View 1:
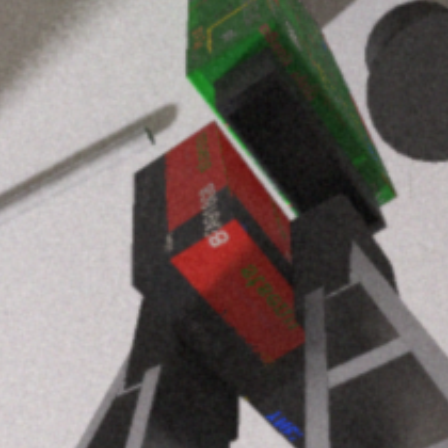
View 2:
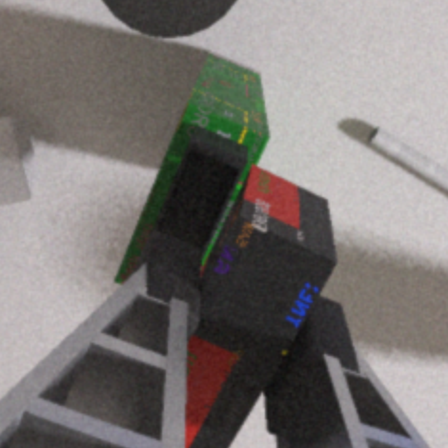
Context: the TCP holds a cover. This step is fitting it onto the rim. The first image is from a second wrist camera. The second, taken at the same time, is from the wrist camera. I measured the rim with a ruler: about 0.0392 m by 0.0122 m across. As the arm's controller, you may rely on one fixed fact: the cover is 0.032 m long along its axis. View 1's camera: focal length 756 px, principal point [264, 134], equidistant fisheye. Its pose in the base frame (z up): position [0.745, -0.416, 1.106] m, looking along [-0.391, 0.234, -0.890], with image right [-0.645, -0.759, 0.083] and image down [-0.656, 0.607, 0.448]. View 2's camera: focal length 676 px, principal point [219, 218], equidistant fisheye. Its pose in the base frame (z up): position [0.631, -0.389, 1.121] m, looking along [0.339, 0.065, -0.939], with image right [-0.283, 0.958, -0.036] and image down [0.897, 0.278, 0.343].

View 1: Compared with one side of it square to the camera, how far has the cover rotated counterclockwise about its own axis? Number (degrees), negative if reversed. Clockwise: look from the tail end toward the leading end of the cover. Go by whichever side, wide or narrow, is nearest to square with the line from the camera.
23
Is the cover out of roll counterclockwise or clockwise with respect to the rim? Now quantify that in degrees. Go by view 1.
clockwise, 1°
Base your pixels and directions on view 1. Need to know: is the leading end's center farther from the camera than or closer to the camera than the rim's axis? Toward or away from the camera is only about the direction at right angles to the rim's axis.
farther
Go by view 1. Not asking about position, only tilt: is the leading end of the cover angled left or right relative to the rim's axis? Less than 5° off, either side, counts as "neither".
neither
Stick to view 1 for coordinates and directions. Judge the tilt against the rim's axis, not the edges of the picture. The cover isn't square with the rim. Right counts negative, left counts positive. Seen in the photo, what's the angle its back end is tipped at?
-4°
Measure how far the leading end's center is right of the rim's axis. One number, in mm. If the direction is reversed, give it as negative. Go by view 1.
-12.4
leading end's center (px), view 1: [246, 236]
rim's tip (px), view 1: [306, 171]
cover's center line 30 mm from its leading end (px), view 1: [272, 348]
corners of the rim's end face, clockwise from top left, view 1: [214, 108], [275, 69], [388, 226], [333, 259]
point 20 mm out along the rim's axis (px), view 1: [323, 234]
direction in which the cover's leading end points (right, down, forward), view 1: [-0.14, -0.40, 0.90]
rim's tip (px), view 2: [183, 232]
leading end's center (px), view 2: [242, 275]
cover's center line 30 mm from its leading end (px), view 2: [228, 350]
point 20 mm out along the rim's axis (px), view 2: [173, 273]
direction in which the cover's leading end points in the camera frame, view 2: [0.11, -0.32, 0.94]
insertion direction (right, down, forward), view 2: [0.04, -0.34, 0.94]
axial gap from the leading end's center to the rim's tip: 8.7 mm
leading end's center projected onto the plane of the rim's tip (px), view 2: [242, 257]
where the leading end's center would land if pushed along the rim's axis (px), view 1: [243, 209]
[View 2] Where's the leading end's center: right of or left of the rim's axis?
right
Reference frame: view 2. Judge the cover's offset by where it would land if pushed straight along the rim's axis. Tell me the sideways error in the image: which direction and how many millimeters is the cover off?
Right, 13.0 mm
